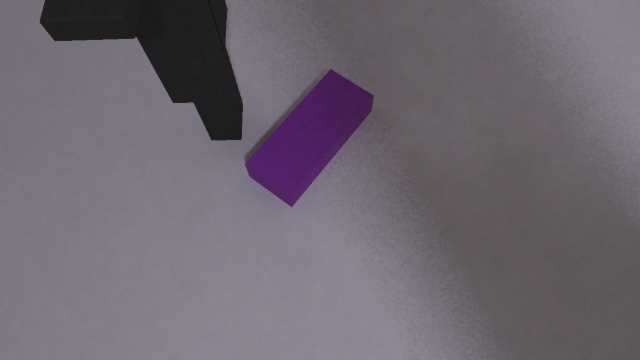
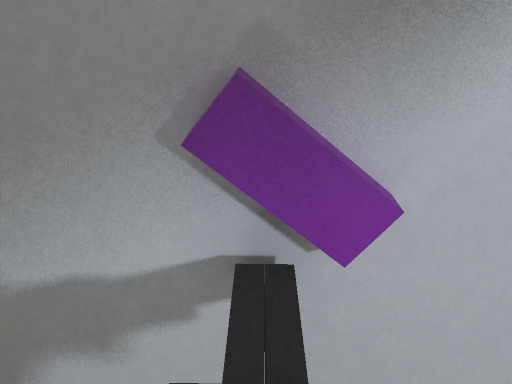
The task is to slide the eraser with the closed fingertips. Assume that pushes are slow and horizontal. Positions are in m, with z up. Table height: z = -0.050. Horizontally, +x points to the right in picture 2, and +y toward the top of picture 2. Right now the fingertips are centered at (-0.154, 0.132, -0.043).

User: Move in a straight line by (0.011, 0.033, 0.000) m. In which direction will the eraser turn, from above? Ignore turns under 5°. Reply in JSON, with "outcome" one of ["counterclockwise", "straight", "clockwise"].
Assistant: {"outcome": "counterclockwise"}

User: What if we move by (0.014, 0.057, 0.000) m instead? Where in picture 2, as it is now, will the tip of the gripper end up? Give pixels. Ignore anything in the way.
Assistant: (316, 107)
